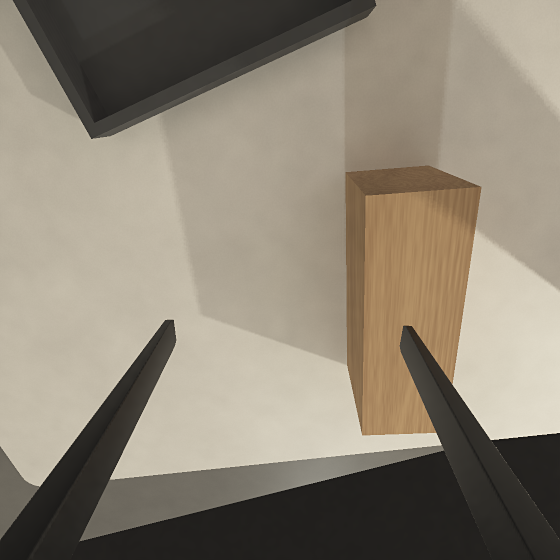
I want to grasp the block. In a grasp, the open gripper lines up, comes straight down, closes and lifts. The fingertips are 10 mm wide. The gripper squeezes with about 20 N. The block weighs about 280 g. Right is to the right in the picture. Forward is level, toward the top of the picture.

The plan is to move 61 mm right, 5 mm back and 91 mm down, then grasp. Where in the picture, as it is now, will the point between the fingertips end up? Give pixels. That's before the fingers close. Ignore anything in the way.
[401, 250]

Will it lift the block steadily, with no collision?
Yes
